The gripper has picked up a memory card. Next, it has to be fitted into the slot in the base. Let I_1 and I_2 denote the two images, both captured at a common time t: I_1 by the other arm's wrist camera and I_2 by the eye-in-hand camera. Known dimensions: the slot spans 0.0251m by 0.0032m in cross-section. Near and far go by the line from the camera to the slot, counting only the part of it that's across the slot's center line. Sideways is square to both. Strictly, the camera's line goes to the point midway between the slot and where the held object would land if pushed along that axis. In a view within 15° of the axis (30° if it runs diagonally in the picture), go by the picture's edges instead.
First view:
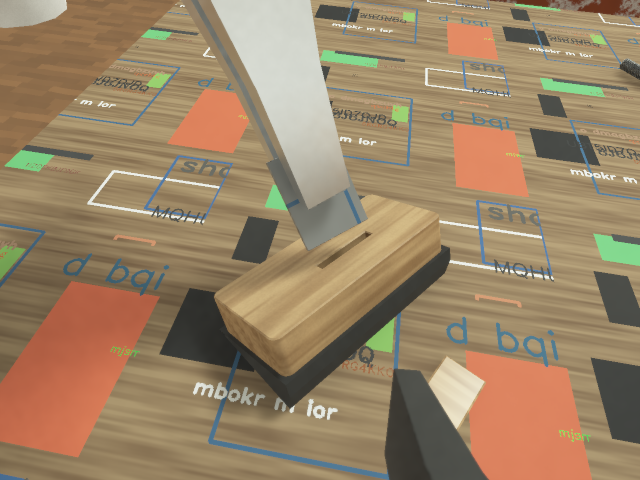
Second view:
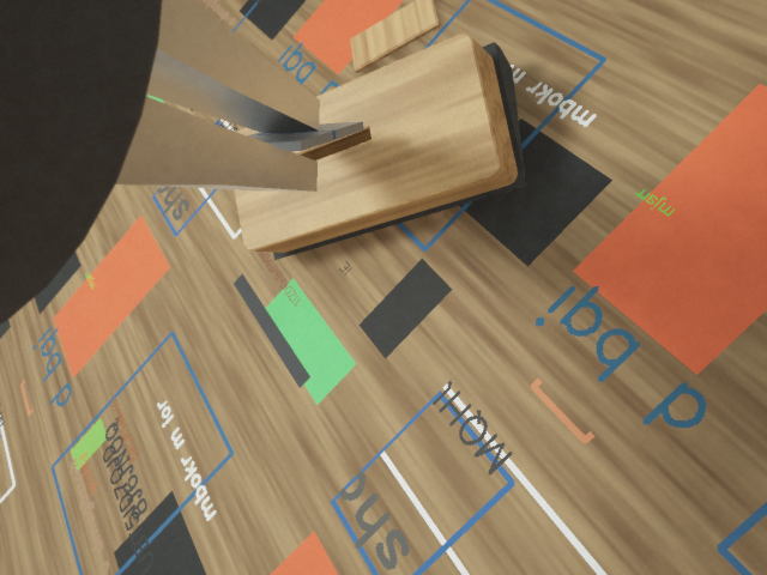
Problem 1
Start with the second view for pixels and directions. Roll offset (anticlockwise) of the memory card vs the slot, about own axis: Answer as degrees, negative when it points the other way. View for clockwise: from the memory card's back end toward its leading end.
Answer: -16
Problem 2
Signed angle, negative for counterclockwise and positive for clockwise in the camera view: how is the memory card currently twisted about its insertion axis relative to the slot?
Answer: 16°
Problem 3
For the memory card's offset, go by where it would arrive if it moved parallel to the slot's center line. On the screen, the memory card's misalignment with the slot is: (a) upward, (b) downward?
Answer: (a) upward
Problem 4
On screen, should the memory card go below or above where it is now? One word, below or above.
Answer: below
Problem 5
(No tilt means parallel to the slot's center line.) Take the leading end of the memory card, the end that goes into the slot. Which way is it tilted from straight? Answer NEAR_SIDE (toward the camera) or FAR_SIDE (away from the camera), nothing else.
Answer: FAR_SIDE
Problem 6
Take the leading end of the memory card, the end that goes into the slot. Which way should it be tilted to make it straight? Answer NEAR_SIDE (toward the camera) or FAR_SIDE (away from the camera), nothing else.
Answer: NEAR_SIDE
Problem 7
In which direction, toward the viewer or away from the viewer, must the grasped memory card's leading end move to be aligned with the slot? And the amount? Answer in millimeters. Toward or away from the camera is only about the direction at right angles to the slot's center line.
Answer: away, 1.6 mm
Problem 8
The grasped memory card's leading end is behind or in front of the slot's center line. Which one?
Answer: in front
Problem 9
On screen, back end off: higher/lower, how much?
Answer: Lower, 17°
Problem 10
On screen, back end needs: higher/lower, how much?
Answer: Higher, 17°
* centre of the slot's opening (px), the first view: (344, 248)
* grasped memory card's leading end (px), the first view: (337, 234)
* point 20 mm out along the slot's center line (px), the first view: (334, 200)
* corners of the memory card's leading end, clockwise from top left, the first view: (306, 250), (365, 218), (368, 219), (308, 251)
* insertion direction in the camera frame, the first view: [0.20, 0.83, 0.52]
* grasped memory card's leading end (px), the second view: (322, 127)
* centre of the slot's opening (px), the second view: (331, 148)
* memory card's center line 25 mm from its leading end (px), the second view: (270, 143)
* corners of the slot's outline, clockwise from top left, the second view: (294, 156), (368, 127), (371, 139), (296, 167)
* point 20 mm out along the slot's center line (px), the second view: (287, 133)
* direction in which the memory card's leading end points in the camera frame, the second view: [0.38, -0.36, 0.85]
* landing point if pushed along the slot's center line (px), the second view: (340, 134)
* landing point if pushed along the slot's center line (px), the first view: (342, 256)
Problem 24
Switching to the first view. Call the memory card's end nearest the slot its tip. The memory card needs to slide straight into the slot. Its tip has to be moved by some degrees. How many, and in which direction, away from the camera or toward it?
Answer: 17 degrees, away from the camera.
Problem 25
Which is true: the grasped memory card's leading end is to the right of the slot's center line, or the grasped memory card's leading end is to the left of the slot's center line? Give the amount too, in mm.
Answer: left, 1.3 mm
